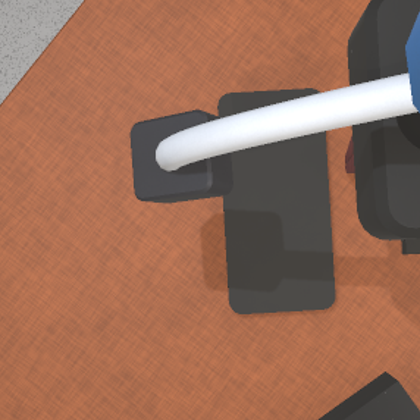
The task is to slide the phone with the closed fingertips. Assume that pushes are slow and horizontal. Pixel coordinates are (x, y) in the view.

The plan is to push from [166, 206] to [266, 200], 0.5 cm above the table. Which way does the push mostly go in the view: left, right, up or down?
right

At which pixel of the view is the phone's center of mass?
[275, 201]

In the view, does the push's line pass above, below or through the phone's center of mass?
Through it

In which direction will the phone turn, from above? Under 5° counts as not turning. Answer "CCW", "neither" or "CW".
neither
